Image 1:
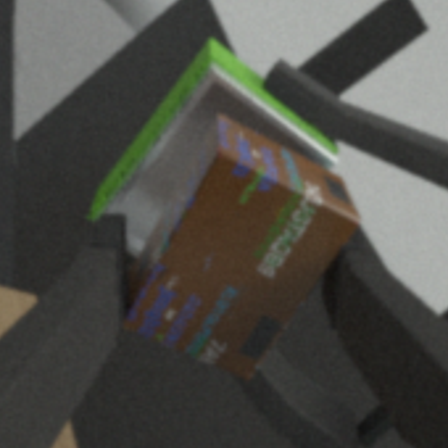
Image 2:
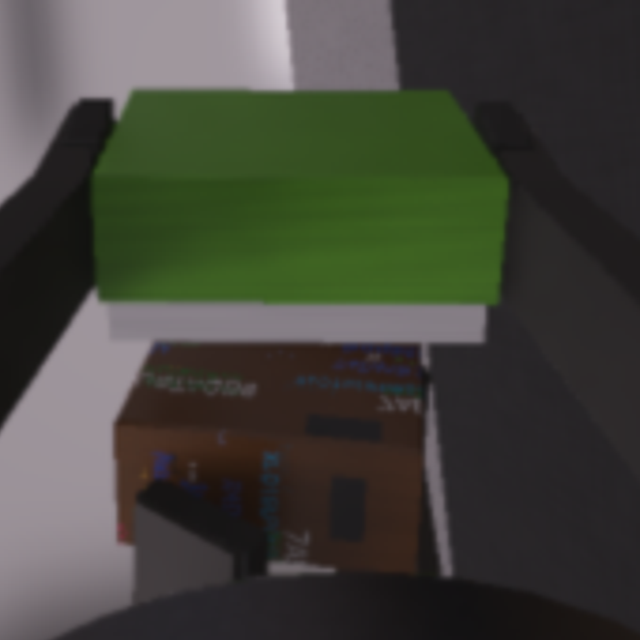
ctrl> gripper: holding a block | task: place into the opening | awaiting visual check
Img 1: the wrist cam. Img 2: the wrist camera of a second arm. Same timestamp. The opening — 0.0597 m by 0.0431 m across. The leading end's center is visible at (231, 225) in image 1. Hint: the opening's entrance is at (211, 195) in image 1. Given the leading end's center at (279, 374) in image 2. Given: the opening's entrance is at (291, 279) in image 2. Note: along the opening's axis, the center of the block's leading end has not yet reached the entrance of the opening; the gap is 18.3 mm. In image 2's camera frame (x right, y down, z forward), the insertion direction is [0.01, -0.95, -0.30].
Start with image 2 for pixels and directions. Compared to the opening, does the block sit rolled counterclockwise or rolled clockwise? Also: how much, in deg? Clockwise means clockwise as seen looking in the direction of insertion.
counterclockwise, 9 deg
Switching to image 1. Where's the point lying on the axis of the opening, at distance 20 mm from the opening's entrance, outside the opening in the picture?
(212, 224)
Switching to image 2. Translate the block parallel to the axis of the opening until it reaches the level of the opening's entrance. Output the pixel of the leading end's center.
(280, 291)
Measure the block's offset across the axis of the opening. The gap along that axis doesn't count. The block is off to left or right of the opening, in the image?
Left
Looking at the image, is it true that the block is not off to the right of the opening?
Yes
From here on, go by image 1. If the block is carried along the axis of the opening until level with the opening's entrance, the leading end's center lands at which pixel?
(229, 199)
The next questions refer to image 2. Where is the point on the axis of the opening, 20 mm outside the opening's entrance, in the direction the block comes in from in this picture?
(290, 367)
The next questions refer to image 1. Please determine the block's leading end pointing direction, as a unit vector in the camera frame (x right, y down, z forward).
[-0.01, -0.44, 0.90]
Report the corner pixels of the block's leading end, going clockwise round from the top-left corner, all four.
(219, 116), (338, 177), (242, 319), (132, 270)
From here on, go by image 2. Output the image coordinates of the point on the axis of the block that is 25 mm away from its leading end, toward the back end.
(277, 480)
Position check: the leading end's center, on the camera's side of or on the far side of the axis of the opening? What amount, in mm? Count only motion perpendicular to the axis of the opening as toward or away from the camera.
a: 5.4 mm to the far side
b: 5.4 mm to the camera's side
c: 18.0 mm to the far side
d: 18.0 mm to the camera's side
b
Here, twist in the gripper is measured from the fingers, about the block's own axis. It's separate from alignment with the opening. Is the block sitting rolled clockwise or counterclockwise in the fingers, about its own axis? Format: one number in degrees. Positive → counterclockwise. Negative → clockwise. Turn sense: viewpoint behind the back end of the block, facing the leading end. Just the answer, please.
-27
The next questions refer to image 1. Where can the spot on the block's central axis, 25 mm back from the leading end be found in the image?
(235, 269)
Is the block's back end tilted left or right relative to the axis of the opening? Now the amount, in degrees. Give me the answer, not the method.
0 deg
